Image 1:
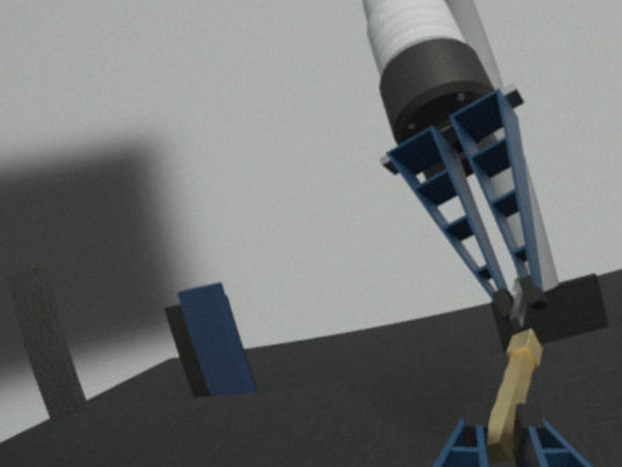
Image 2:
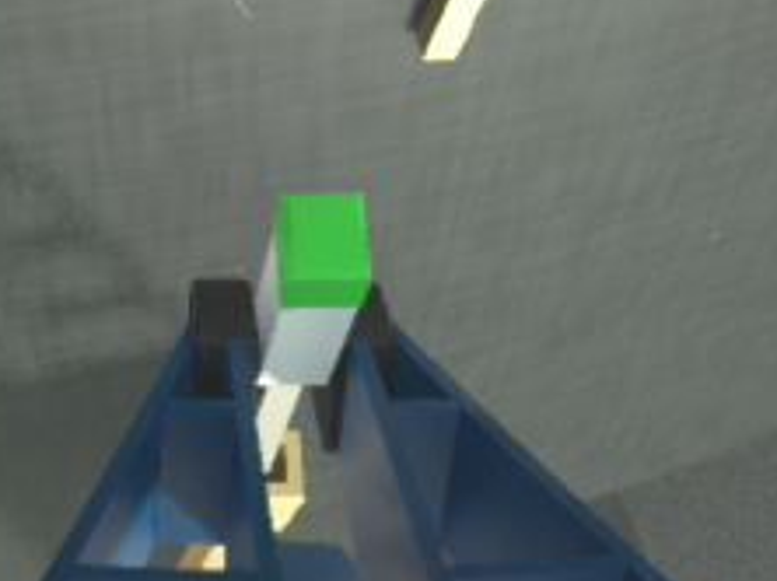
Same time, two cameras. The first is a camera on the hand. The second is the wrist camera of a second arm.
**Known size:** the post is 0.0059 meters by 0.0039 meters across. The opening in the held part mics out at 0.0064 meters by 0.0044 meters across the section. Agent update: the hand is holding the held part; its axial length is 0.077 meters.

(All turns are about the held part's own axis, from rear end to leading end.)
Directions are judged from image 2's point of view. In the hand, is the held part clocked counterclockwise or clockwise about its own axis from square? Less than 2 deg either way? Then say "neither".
clockwise
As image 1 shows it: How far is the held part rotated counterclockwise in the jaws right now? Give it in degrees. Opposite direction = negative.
32
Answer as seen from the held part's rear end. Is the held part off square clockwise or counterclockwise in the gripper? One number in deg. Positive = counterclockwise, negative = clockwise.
32
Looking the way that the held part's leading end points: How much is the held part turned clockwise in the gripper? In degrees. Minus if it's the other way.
-32
